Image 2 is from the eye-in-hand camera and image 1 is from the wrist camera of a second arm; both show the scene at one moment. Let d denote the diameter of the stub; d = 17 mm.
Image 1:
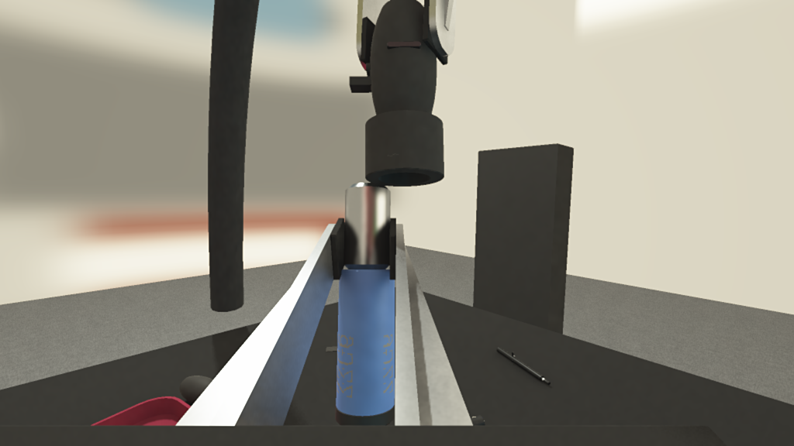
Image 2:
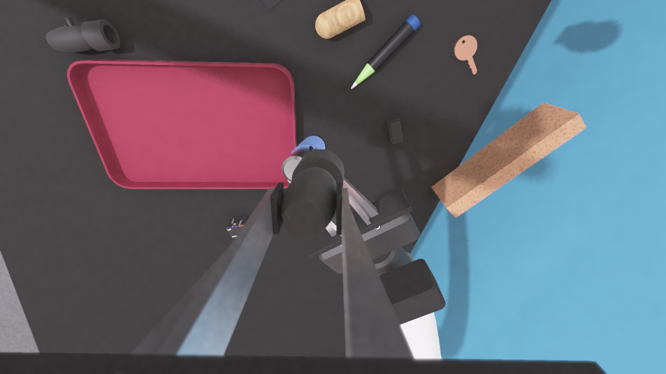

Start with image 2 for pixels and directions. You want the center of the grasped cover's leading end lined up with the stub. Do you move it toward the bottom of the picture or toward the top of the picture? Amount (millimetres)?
0 mm
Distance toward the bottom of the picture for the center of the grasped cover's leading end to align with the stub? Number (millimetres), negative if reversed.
0
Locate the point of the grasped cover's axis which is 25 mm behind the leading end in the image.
[315, 186]
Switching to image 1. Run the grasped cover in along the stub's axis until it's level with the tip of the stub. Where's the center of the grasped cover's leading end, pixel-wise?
[404, 181]
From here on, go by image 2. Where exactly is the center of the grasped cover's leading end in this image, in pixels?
[321, 171]
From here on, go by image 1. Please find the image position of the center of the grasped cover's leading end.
[404, 178]
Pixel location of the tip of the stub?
[368, 187]
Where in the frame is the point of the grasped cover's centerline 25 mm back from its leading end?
[403, 110]
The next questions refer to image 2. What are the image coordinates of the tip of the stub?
[295, 170]
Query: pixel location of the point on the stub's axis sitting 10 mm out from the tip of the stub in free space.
[291, 174]
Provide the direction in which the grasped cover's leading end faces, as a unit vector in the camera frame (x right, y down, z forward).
[0.07, -0.36, 0.93]
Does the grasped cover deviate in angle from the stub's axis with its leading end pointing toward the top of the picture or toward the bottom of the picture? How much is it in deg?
Up, 2 degrees
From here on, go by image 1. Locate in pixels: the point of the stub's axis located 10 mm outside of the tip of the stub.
[368, 161]
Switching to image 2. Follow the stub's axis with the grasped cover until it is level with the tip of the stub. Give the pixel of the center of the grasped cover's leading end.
[321, 171]
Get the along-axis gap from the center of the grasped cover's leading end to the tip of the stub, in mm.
1 mm
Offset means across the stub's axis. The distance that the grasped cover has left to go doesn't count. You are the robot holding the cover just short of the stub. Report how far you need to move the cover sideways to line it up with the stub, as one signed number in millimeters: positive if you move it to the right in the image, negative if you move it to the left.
-16 mm
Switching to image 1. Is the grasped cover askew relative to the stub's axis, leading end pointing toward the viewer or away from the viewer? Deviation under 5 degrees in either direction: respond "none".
none
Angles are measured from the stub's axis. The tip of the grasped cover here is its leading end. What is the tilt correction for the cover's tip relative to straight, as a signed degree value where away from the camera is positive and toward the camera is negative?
-2°
